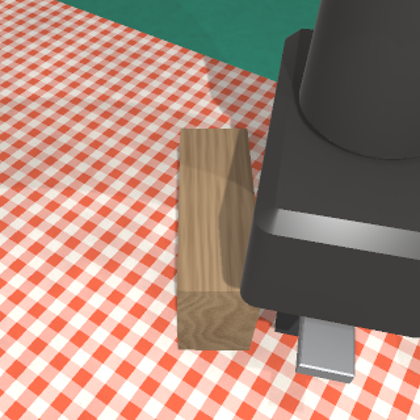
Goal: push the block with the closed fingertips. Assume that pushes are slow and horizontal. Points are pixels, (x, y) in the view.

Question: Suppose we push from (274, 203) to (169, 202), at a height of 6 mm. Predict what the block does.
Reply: It slides, and turns counterclockwise by about 45° (seen from above).
